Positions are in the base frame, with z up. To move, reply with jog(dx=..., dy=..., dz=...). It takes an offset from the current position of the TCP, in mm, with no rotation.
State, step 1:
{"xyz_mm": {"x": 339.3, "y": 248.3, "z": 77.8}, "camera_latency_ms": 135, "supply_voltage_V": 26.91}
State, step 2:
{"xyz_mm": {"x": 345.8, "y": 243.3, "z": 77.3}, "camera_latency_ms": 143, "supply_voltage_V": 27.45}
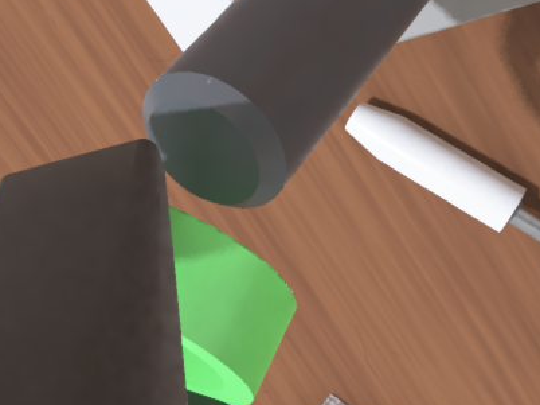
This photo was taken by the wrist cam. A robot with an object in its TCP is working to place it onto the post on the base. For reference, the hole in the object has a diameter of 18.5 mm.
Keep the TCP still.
jog(dx=0.0, dy=0.0, dz=0.0)
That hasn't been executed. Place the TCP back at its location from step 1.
jog(dx=-6.5, dy=5.0, dz=0.5)
